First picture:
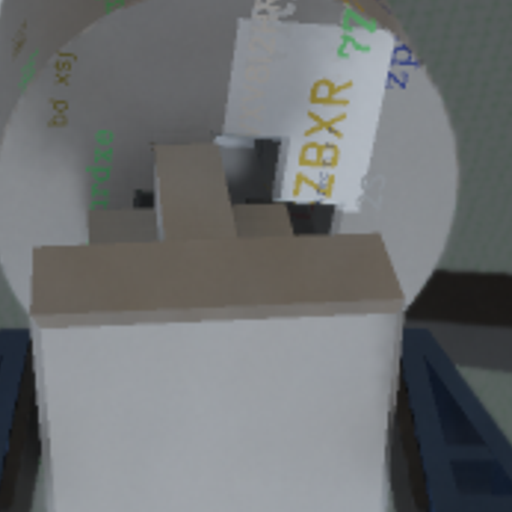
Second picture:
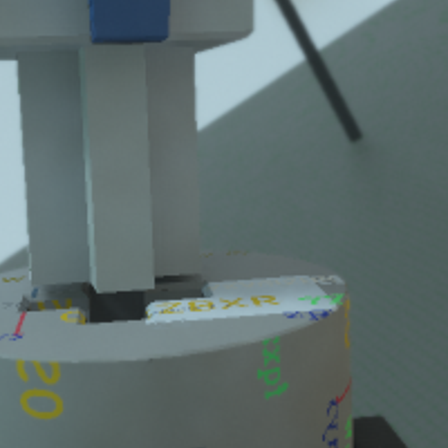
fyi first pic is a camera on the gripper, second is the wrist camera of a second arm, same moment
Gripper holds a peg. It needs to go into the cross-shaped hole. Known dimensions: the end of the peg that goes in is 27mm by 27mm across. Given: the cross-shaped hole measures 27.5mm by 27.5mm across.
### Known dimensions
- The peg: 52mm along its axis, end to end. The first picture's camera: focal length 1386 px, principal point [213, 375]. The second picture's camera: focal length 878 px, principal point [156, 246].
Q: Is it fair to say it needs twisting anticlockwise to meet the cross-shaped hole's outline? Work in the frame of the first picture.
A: No
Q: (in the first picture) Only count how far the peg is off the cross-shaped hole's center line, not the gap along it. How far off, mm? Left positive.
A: 6.7 mm
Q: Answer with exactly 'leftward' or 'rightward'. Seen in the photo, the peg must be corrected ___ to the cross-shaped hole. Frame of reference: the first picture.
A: rightward
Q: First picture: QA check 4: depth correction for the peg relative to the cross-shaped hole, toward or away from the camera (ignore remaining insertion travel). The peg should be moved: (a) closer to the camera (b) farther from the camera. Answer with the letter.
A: b
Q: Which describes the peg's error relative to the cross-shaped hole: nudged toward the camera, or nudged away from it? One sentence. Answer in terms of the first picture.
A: It's nudged toward the camera.
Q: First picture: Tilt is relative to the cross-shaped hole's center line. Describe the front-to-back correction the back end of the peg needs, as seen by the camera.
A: Leaning away from the camera
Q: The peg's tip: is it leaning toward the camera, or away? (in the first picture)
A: away
